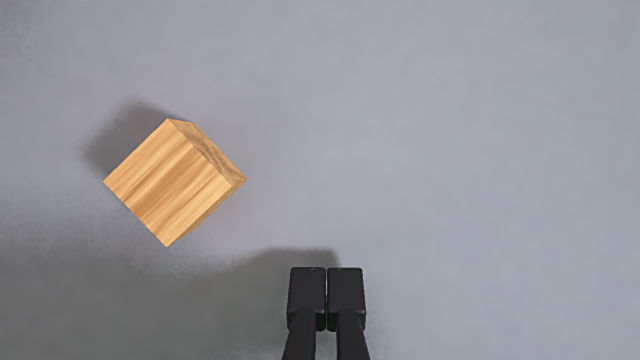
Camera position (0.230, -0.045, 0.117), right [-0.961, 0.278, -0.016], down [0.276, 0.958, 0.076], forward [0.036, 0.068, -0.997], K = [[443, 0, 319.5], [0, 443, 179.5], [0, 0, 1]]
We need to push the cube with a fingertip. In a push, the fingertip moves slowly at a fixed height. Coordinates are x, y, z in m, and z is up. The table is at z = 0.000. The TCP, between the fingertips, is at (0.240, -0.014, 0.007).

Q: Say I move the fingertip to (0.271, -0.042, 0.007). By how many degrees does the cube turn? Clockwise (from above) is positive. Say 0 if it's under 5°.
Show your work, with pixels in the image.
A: The push goes from (326, 276) to (176, 203).
In the image, it goes mostly left.
The center of mass is at (181, 180). Projected to the push's height, it's at (185, 179).
The push's line passes below the center of mass.
Pushing left, below the center of mass, turns it clockwise.
Answer: 44
